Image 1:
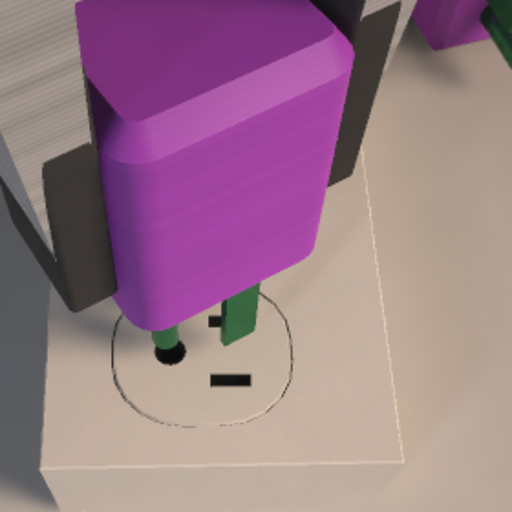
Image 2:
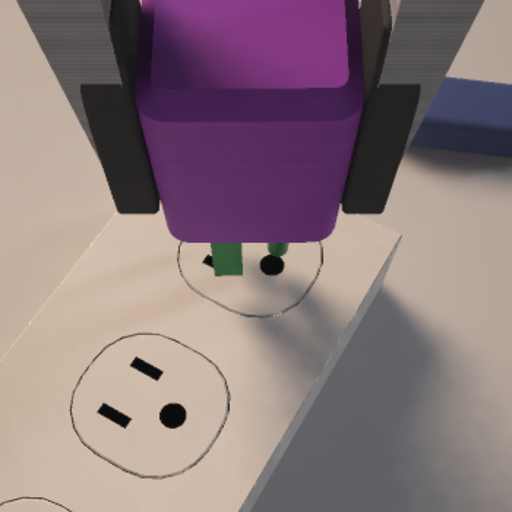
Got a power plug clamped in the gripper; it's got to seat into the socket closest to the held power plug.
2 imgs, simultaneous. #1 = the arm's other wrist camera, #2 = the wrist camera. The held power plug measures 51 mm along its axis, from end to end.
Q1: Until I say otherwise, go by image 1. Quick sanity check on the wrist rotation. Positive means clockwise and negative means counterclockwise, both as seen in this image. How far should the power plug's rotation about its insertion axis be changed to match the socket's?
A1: 30°

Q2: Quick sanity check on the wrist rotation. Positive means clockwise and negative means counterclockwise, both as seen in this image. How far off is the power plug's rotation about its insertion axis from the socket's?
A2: -30°

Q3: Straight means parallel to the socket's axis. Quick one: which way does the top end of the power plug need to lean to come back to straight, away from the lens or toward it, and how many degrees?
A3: Toward the lens, 2°

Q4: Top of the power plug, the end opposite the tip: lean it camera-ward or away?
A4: Camera-ward

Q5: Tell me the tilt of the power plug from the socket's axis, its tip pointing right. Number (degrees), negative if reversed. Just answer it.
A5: 1

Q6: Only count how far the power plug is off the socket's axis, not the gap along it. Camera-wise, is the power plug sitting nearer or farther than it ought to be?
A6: farther

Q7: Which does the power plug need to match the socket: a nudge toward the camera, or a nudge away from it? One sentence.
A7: It needs a nudge toward the camera.

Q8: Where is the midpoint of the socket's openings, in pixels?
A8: (201, 350)

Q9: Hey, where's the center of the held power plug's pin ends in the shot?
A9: (194, 325)

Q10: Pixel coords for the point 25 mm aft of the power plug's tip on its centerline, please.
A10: (192, 213)

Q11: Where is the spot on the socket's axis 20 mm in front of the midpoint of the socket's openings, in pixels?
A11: (204, 277)

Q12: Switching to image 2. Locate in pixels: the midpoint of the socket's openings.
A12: (250, 254)

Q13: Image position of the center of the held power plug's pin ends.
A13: (251, 248)

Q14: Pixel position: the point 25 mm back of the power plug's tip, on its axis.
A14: (251, 167)

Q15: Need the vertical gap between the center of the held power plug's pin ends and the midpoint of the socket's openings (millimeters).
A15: 5.3

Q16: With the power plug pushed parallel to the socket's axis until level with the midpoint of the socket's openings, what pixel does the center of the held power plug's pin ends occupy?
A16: (251, 262)

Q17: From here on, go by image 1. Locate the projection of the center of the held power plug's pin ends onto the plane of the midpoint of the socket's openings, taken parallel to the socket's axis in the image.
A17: (193, 342)

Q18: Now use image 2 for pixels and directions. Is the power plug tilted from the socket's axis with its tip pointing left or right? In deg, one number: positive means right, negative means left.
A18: 0
